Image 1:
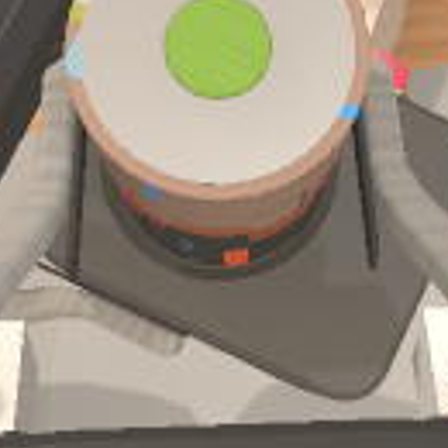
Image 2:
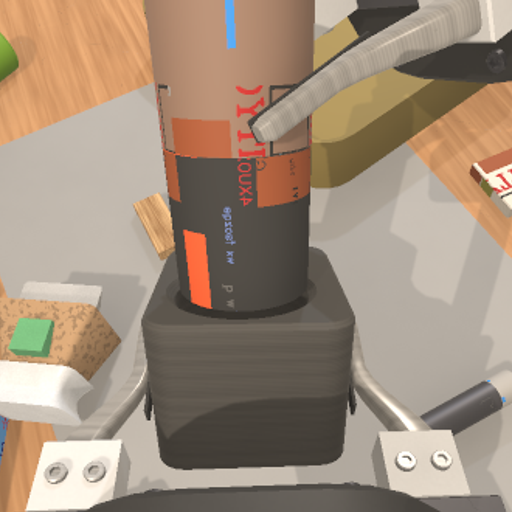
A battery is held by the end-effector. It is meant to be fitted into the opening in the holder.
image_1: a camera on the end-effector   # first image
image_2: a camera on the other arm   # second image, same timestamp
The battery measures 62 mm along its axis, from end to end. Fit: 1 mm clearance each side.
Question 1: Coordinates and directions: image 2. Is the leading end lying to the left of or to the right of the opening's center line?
Right
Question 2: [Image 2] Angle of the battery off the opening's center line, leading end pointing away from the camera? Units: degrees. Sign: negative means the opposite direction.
+3.1
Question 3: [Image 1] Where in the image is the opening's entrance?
x=220, y=160
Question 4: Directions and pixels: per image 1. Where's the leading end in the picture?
x=221, y=164
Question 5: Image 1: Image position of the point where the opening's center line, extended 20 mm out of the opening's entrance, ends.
x=225, y=137
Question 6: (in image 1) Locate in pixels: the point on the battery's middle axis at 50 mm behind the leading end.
x=218, y=76
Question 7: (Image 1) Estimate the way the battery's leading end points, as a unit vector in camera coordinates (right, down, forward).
[-0.04, 0.17, 0.98]
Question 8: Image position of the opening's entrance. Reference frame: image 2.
x=242, y=288
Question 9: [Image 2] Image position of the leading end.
x=244, y=284
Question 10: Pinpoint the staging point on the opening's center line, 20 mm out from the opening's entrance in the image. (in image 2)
x=239, y=209
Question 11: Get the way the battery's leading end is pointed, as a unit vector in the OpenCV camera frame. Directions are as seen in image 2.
[0.01, 0.84, 0.55]
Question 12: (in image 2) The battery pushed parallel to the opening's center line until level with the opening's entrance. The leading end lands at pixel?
x=244, y=287
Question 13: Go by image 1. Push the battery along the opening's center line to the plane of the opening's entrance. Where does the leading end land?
x=221, y=165
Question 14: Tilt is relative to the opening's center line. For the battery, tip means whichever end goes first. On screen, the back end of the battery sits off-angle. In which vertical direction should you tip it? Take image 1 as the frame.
Down
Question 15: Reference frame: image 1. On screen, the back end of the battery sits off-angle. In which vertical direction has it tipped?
Up
